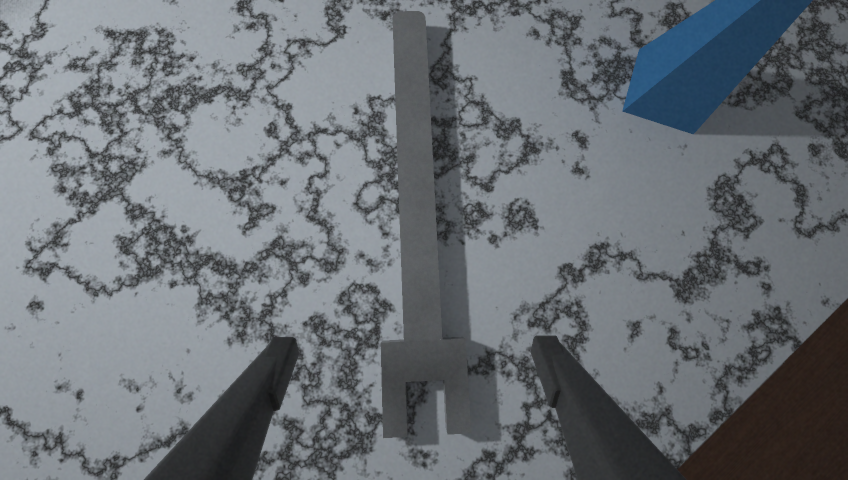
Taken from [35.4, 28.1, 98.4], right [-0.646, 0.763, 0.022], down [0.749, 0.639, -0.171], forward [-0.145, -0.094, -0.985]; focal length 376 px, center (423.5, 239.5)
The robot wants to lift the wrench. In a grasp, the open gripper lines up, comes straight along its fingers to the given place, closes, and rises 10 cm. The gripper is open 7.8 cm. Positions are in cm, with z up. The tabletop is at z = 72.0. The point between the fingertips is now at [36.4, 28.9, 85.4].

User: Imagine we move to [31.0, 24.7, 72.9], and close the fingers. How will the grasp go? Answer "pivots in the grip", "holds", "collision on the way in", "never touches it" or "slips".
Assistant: holds
